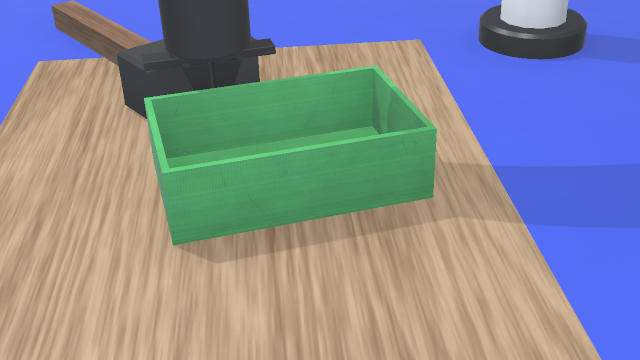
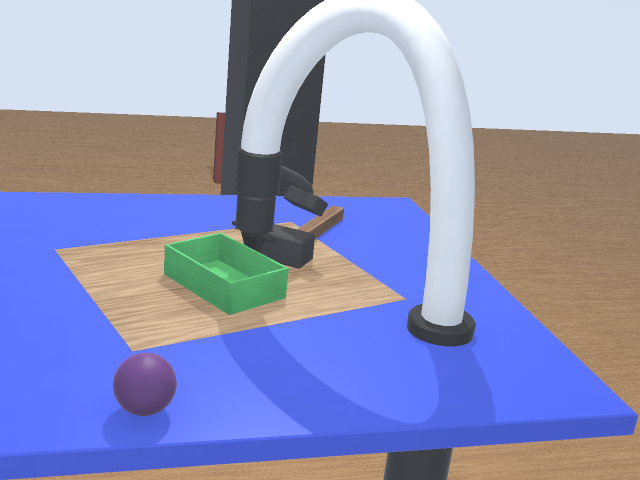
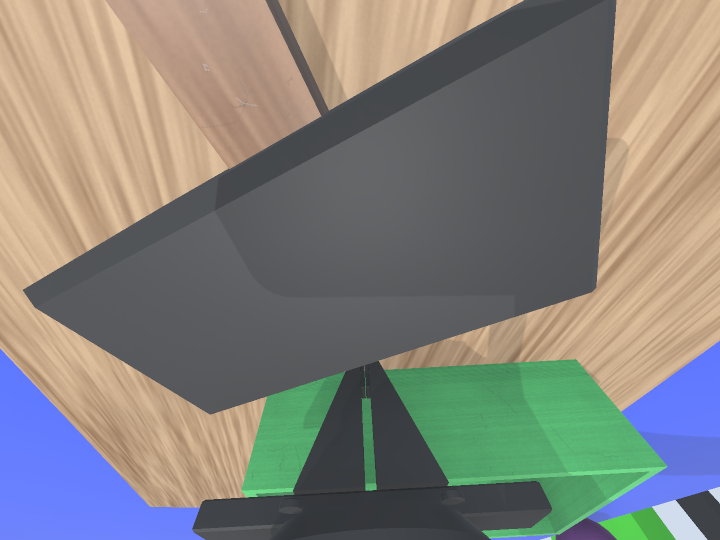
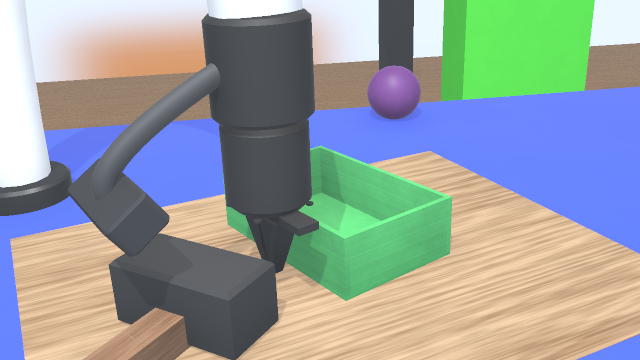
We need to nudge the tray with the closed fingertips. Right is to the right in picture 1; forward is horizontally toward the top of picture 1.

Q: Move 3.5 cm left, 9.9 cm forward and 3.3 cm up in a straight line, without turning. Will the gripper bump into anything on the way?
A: Yes
